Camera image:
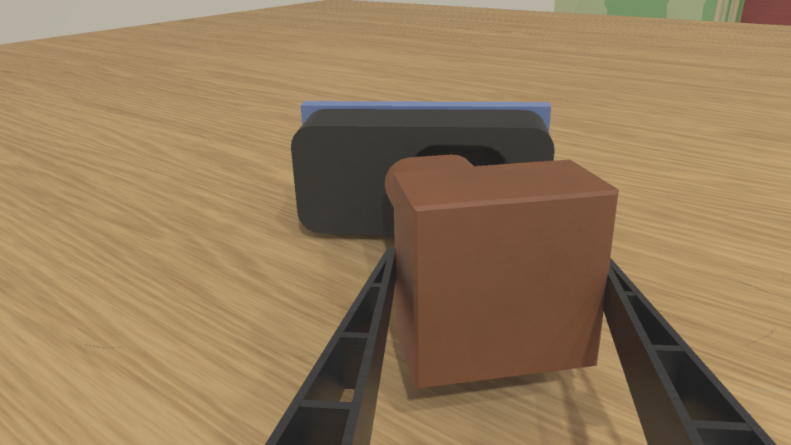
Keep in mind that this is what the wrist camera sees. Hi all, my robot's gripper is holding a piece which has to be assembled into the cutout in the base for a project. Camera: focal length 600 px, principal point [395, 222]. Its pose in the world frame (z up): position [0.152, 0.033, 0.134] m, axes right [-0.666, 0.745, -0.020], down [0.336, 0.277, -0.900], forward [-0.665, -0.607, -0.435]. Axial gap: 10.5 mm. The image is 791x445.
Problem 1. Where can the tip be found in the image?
[430, 181]

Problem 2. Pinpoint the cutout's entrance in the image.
[458, 174]

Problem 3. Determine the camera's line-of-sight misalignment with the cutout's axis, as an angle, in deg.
21.2 degrees

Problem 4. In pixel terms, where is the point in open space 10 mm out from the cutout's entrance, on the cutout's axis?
[458, 182]

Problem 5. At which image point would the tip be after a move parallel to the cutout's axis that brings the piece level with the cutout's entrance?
[431, 172]

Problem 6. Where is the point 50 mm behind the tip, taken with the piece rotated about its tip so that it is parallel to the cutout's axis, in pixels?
[424, 232]

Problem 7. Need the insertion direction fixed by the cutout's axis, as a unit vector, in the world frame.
[-0.81, -0.59, 0.00]

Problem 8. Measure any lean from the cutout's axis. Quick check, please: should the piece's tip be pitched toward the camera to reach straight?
Yes

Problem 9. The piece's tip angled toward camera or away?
away

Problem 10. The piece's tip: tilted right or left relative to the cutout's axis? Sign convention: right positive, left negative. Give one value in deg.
-15.1

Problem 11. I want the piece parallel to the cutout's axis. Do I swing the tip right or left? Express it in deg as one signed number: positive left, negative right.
-15.1

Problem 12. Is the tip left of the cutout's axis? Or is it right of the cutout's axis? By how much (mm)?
left, 12.1 mm

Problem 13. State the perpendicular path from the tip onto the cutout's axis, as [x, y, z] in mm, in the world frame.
[-7.2, 9.8, -0.7]

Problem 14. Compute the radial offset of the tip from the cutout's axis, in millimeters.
12.1 mm
